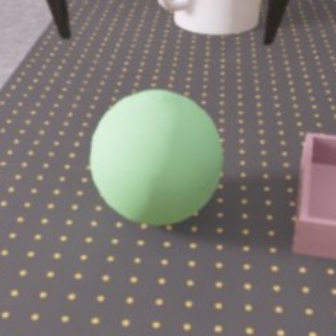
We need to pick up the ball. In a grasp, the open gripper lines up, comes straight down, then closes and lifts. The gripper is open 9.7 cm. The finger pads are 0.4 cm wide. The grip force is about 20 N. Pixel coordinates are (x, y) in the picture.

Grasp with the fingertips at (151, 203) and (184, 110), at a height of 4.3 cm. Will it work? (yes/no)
yes
